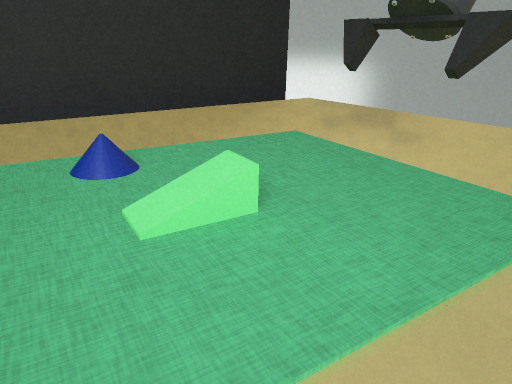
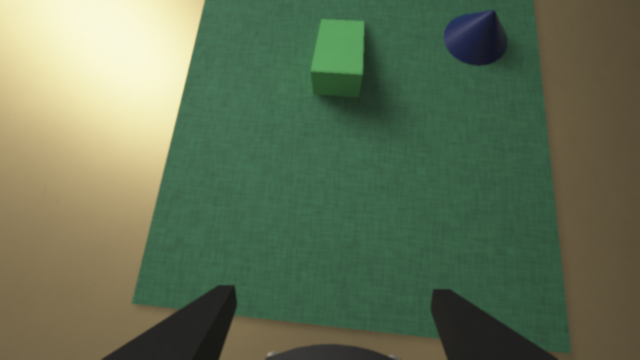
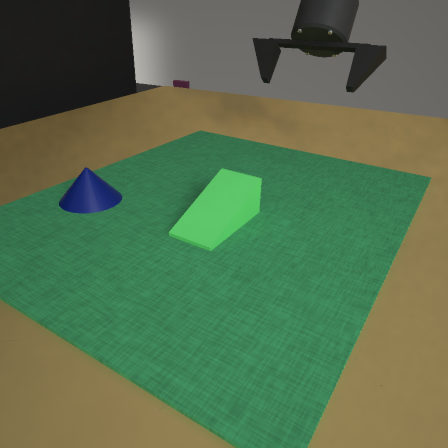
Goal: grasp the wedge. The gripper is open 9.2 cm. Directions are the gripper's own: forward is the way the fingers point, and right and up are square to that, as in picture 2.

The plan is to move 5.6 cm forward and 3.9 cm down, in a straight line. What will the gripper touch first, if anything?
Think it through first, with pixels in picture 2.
Path of the gripper's tip: (332, 296) to (332, 284)
Height above the table: 8.7 cm to 1.9 cm
Nothing is in the way.
Answer: Nothing

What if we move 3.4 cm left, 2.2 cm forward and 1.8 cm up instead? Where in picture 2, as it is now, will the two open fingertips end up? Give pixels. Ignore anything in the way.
(180, 236) and (355, 238)

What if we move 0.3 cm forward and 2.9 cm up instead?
(231, 238) and (437, 240)
